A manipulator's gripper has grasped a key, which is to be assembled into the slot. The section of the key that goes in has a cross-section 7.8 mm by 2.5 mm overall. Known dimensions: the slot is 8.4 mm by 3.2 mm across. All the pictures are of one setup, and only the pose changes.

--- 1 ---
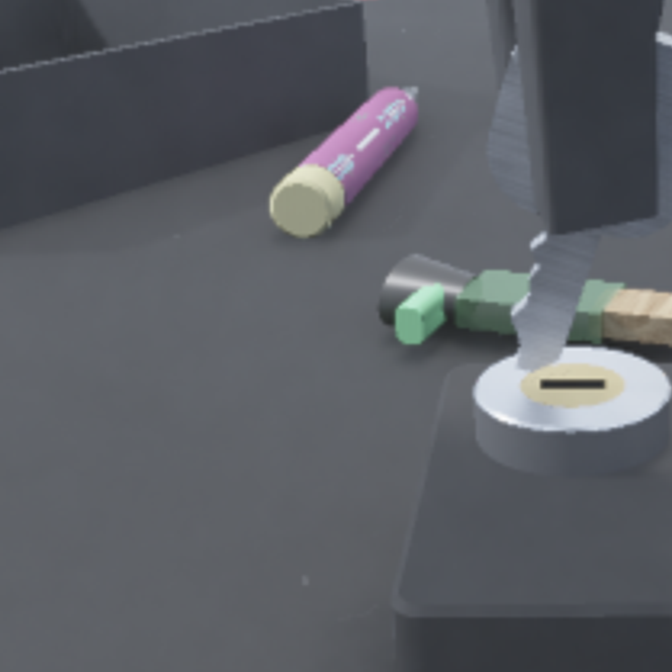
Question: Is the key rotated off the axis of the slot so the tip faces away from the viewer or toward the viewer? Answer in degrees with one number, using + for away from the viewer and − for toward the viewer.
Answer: 8.1

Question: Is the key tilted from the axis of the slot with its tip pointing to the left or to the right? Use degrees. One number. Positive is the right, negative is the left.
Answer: -16.6

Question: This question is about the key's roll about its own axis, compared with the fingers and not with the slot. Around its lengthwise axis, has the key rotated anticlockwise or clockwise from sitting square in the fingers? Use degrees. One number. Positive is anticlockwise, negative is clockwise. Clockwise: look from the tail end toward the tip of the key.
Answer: -19.5
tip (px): [524, 365]

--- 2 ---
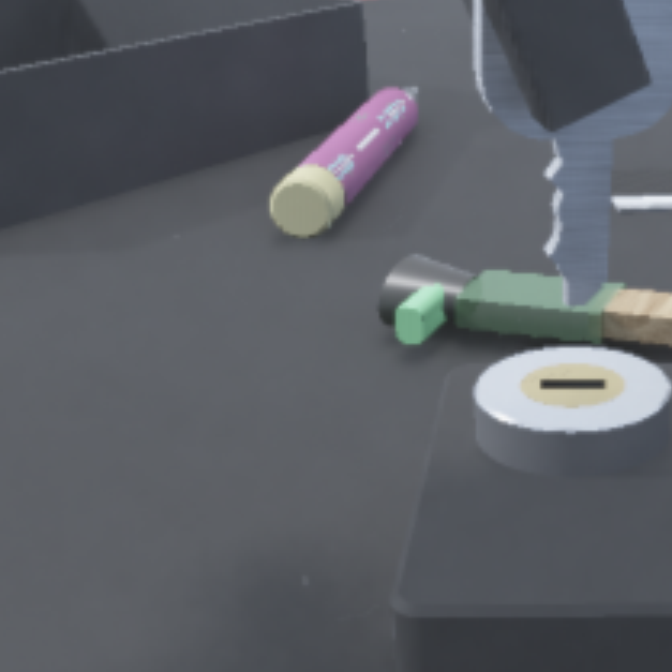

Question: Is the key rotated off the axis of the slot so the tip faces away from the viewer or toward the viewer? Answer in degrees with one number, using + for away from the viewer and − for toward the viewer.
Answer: 1.0

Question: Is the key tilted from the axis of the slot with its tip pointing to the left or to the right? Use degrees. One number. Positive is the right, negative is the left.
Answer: -2.2

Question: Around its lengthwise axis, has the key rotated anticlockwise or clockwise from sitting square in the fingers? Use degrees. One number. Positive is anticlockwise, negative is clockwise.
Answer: 0.1
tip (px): [573, 302]

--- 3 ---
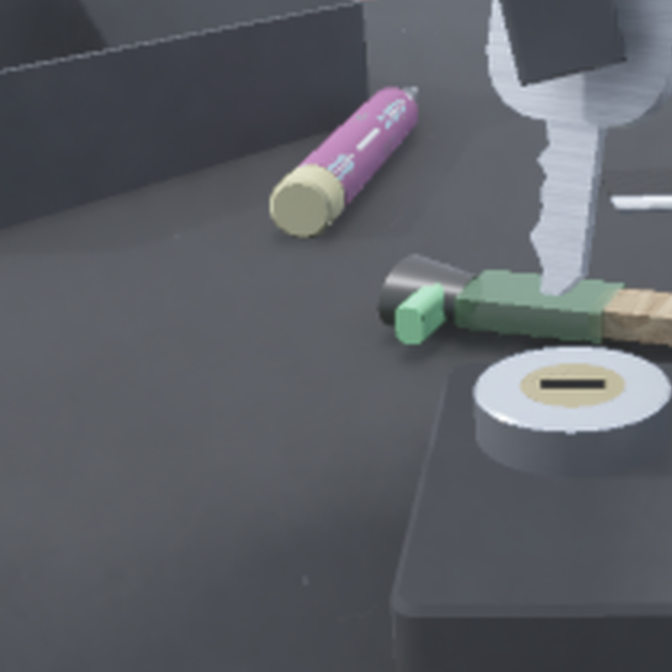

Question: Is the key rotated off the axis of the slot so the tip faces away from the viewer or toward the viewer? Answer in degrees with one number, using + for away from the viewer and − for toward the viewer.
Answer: -15.0

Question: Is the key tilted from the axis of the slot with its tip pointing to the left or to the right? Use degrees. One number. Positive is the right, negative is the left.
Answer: -7.8

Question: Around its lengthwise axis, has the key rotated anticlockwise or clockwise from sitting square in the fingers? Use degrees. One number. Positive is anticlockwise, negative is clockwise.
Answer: -23.1
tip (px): [552, 293]

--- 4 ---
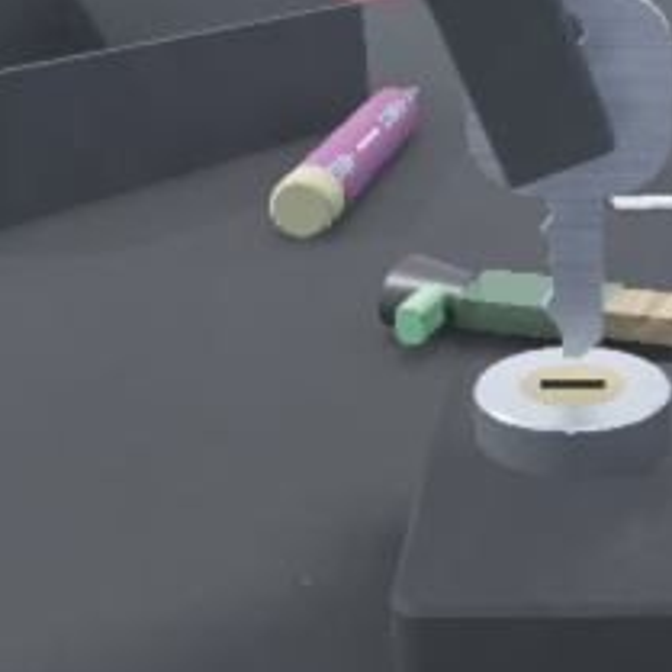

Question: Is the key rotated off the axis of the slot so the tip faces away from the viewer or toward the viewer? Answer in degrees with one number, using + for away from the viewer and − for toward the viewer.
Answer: 0.0

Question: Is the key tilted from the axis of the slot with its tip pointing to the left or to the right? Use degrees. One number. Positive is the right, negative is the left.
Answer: 0.0

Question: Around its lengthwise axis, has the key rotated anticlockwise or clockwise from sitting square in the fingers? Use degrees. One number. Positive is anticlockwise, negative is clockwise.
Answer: 0.0
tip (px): [572, 354]

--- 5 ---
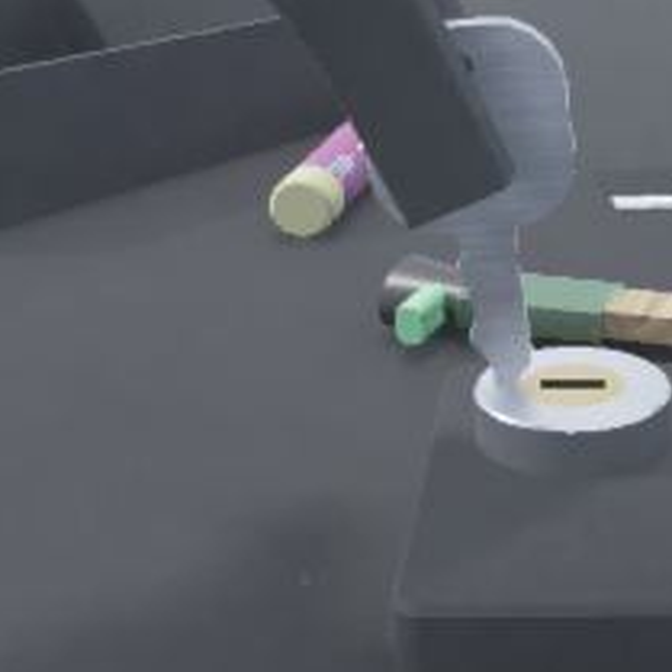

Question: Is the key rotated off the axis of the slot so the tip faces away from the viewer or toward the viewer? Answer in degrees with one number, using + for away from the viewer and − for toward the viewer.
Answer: 1.7

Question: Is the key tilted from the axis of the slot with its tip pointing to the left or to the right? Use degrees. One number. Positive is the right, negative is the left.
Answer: 5.9

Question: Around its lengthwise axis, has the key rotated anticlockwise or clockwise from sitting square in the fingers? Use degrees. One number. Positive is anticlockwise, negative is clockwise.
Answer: -0.1
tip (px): [504, 381]
